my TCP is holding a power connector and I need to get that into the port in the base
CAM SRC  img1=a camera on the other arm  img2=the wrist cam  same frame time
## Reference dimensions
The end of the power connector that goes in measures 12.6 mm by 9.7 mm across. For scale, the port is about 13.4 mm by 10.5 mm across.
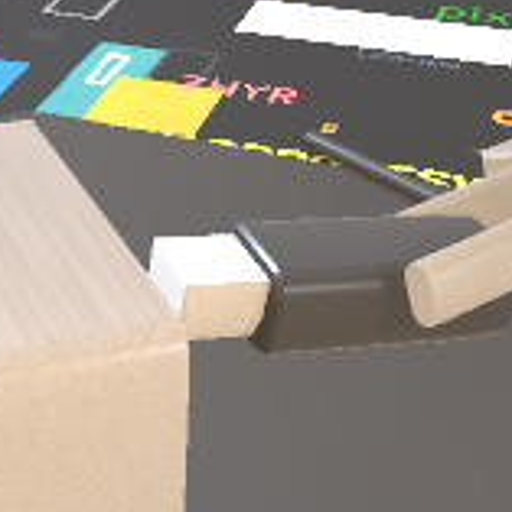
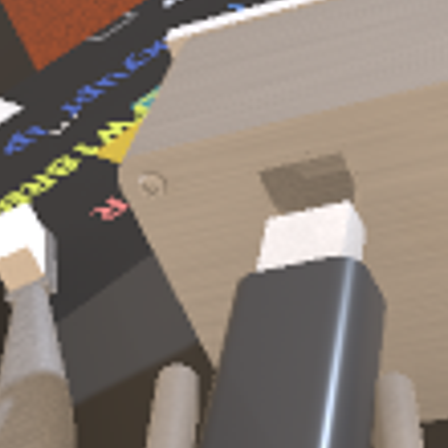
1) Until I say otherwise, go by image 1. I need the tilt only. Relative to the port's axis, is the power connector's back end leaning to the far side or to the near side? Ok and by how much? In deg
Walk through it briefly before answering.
Tip at (164, 293)
30 mm back along its center line: (361, 281)
If it were straight, that would be at (364, 257)
The difference has a component of 4.8 px to the far side
At about 3.26 px/mm, that's 4.8 / 3.26 = 1.5 mm
Its back end leans asin(1.5 / 30) = 3° that way, so its tip points to the near side
Answer: Far side, 3°

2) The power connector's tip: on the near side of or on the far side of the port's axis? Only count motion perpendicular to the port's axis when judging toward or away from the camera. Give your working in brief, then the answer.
Image 1: tip at (164, 293), port at (104, 303)
Image 2: tip at (321, 232), port at (311, 190)
Let g be the gap along the axis, d the offset away from image 1's camera, and s the offset downward in image 1
s ≈ 0.0 mm
In image 1 it looks 8.1 mm out along the axis: 0.96 g - 0.28 d = 8.1
In image 2 it looks 3.0 mm across the axis (right is positive): 1.0 d + 0.01 s = 3.0
Solving: g = 9.3 mm, d = 3.0 mm
Answer: Far side

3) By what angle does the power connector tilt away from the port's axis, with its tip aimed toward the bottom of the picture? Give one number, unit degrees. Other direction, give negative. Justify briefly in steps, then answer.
Tip at (164, 293)
30 mm back along its center line: (361, 281)
If it were straight, that would be at (364, 257)
The difference has a component of 22.6 px toward the bottom of the picture
At about 7.14 px/mm, that's 22.6 / 7.14 = 3.2 mm
Its back end leans asin(3.2 / 30) = 6° that way, so its tip points toward the top of the picture
Answer: -6

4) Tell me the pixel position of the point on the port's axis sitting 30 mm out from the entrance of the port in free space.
(313, 267)

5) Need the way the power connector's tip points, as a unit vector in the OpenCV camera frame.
[-0.93, 0.11, -0.36]

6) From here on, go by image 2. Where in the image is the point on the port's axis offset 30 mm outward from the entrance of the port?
(275, 324)

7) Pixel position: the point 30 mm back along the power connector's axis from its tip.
(293, 401)

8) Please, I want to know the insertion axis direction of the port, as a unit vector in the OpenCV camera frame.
[0.17, -0.53, 0.83]

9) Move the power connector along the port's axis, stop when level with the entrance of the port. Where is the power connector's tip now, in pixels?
(330, 195)

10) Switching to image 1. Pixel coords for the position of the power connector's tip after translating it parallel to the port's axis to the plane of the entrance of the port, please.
(97, 304)

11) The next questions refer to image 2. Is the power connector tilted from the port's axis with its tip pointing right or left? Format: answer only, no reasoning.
Left

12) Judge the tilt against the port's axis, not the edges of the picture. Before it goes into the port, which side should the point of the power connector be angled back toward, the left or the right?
It should be angled back toward the right.
